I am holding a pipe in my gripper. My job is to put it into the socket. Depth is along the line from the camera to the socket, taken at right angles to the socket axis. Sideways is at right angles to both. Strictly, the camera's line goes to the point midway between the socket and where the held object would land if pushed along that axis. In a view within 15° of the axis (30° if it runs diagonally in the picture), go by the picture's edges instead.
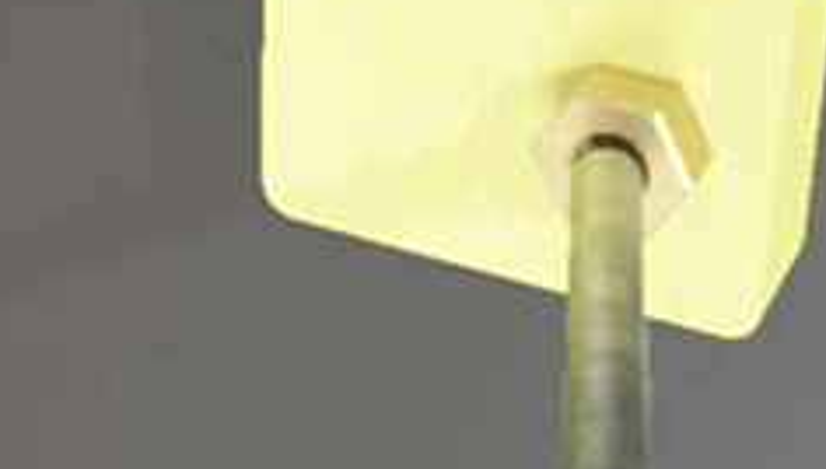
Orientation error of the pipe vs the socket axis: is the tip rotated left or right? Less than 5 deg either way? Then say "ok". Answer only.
left
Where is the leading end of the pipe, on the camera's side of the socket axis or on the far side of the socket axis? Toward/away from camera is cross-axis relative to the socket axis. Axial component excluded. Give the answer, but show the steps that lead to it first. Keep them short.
Tip at (606, 181), socket at (608, 169)
Gap along the axis ≈ 3.4 mm
Pushed straight in, it lands at (619, 164)
Its miss has a component of 10.9 px towards the camera
Scale that way ≈ 8.72 px/mm
Offset = 10.9 / 8.72 = 1.2 mm
Answer: camera's side
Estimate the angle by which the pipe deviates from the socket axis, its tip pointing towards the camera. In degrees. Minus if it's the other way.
-12
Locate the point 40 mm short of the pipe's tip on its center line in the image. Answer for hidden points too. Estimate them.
(606, 437)
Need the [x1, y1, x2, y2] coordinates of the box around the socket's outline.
[572, 134, 645, 204]
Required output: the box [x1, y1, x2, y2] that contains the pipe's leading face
[570, 149, 642, 213]
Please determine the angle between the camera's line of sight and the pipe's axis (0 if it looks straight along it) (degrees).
29 deg
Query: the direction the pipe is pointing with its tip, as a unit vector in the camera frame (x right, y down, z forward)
[0.00, -0.41, 0.91]
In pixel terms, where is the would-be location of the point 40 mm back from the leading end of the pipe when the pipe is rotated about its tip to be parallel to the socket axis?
(423, 424)
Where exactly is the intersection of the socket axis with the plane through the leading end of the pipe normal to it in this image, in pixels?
(595, 187)
